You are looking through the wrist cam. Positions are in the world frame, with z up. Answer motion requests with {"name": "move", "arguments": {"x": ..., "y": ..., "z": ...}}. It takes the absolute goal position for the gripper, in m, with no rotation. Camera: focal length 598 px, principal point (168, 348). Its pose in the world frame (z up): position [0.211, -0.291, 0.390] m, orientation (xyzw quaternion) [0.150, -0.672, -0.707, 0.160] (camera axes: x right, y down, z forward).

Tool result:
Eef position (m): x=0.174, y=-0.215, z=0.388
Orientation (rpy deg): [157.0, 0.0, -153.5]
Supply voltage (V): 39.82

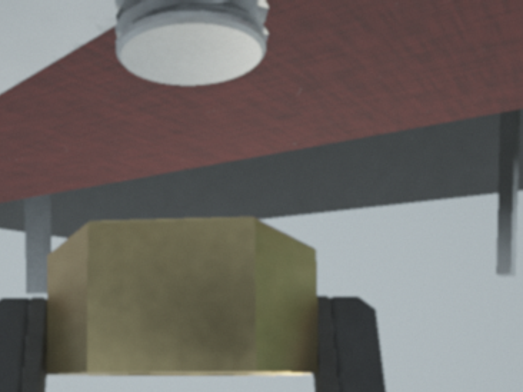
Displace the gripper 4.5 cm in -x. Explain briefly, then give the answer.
Now at x=0.174, y=-0.215, z=0.388
Move by x=-0.045, y=0.000, z=0.000
x: 0.174 - 0.045 = 0.129
y: -0.215 + 0.000 = -0.215
z: 0.388 + 0.000 = 0.388
=> {"name": "move", "arguments": {"x": 0.129, "y": -0.215, "z": 0.388}}
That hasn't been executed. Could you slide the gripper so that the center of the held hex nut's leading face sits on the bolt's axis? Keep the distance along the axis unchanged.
{"name": "move", "arguments": {"x": 0.174, "y": -0.219, "z": 0.388}}
